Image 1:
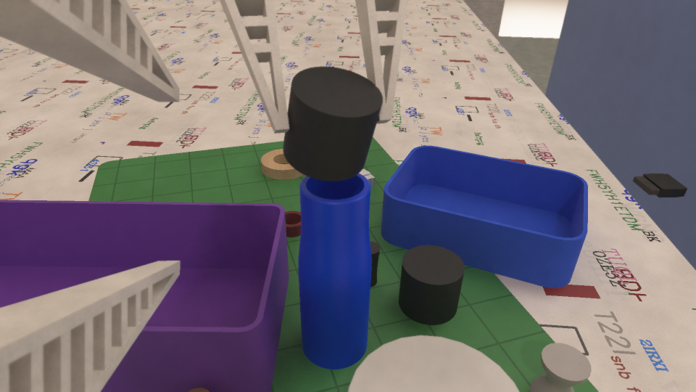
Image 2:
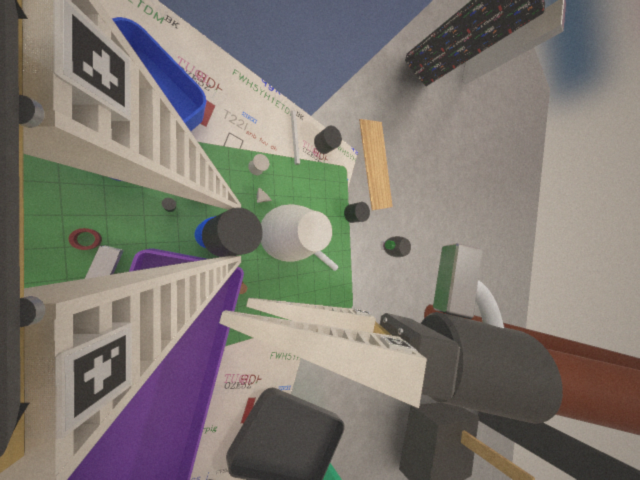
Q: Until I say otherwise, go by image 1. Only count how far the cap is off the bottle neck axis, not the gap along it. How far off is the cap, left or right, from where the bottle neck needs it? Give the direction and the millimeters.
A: 4.4 mm left
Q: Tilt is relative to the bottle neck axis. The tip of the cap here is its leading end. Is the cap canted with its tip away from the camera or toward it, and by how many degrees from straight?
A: Tip away from the camera, 12°
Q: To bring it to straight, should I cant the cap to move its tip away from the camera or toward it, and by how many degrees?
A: Tip toward the camera, 12°
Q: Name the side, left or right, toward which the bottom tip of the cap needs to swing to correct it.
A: right
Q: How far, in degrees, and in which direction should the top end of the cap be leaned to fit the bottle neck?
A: 10° to the left
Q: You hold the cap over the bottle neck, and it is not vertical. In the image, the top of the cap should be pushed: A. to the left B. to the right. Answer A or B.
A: A
